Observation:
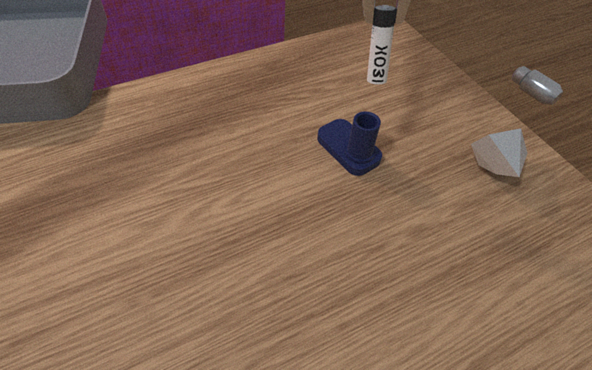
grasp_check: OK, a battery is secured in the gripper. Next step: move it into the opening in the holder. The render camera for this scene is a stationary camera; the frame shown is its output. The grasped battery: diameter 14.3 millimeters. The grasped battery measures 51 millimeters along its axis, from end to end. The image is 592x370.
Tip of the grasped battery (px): (376, 80)
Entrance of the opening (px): (367, 120)
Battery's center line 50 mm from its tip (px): (385, 7)
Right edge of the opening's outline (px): (377, 122)
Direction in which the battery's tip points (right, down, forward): [0.00, 0.81, 0.58]
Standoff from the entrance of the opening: 39.2 mm
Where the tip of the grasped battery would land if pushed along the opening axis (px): (367, 120)
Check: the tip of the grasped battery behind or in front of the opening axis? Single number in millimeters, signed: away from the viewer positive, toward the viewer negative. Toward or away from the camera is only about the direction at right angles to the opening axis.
-0.3
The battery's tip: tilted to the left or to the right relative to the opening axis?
Right
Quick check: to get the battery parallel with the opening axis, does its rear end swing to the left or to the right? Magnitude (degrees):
Right, 7°
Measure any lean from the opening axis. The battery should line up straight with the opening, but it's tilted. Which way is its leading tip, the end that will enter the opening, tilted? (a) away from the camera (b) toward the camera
b
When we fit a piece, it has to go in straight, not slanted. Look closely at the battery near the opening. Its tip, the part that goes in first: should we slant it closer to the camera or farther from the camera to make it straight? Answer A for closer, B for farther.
B
